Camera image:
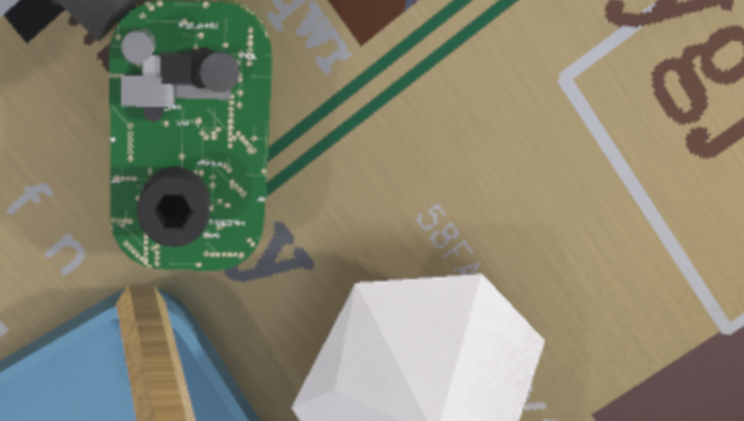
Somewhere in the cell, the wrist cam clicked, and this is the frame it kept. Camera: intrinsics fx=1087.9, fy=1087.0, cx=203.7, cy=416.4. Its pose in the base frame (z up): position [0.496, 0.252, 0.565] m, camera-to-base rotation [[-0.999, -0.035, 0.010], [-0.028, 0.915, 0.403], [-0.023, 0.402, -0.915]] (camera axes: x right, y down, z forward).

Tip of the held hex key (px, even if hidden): (140, 302)
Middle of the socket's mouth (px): (173, 212)
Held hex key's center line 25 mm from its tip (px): (160, 395)
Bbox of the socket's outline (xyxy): [154, 195, 191, 228]
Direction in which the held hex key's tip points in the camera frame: [-0.15, -0.55, 0.82]
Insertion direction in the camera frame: [0.02, -0.40, 0.92]

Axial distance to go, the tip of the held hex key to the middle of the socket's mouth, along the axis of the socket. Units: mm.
Can't tell exactly from nearly end-on: roughly 50 to 73 mm. A side view would help.
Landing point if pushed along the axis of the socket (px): (166, 200)

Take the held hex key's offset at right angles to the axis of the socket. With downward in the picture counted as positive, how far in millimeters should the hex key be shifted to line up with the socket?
+2.3 mm

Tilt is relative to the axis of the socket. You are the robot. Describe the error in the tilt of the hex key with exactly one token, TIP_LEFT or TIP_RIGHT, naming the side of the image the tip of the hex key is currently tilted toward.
TIP_LEFT

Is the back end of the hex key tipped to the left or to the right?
right

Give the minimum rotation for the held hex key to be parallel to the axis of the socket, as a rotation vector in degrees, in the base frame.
[10, 10, 0]

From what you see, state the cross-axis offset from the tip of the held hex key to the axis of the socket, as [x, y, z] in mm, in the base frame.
[-1.4, 2.3, 0.0]

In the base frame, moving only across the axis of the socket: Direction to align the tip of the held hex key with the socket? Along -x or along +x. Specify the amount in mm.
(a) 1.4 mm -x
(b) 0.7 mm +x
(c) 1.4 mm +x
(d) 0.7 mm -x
a

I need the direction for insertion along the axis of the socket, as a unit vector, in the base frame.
[0.00, 0.00, -1.00]

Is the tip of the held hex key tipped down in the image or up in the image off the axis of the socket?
Up

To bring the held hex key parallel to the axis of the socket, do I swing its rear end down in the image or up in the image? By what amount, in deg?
Up, 10.1°

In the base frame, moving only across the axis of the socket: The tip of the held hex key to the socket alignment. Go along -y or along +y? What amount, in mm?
+y, 2.3 mm

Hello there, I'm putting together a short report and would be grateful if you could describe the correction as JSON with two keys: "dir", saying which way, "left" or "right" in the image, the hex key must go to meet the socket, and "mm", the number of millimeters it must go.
{"dir": "right", "mm": 1.4}
